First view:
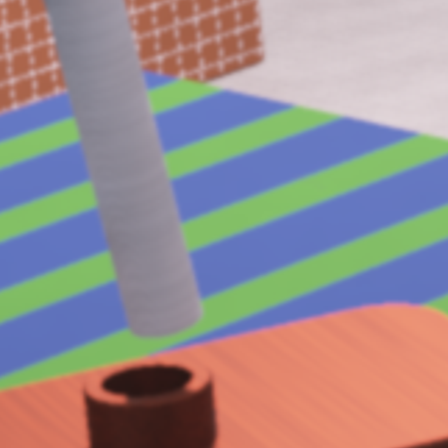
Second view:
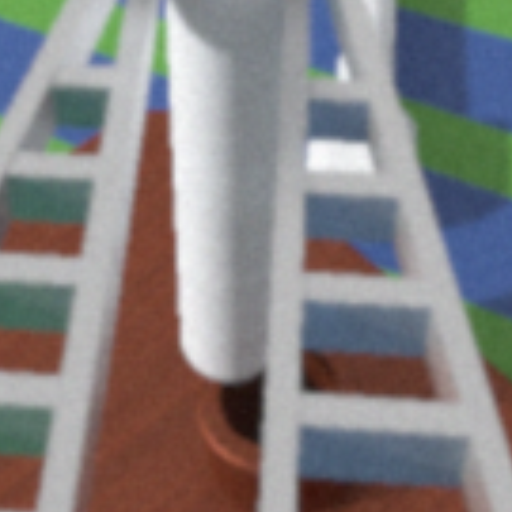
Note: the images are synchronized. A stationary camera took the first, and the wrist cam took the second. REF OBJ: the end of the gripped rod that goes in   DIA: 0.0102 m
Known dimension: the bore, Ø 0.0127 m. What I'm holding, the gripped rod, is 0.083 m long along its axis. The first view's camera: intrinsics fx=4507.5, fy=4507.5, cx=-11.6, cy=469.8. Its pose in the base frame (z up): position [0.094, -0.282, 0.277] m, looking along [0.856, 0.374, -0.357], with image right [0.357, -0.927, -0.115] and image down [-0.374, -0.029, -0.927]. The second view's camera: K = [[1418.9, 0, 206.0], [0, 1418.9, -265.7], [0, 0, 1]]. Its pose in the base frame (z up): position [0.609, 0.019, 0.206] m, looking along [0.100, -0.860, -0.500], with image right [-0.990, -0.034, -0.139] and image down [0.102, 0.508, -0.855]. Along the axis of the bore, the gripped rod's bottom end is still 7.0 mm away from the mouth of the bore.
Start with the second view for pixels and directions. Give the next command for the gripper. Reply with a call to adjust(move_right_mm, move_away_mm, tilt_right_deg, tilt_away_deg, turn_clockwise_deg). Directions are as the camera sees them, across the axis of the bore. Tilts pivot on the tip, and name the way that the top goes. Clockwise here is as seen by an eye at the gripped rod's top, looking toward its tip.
adjust(3.8, -2.7, -6, 7, 0)
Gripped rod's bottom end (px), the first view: (166, 320)
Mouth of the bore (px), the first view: (147, 380)
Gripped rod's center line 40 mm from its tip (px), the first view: (96, 49)
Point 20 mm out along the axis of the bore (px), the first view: (131, 239)
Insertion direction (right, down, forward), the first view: [0.12, 0.93, 0.36]
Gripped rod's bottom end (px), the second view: (230, 334)
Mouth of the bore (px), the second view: (277, 391)
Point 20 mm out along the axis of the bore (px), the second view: (254, 265)
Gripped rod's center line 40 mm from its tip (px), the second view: (228, 80)
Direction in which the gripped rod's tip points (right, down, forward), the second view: [0.02, 0.81, 0.59]
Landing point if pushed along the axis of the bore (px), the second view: (239, 376)
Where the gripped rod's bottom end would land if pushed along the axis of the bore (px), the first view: (171, 369)
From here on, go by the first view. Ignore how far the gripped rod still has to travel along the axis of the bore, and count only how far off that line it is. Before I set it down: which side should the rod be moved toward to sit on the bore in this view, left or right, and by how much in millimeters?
Left, 3 millimeters
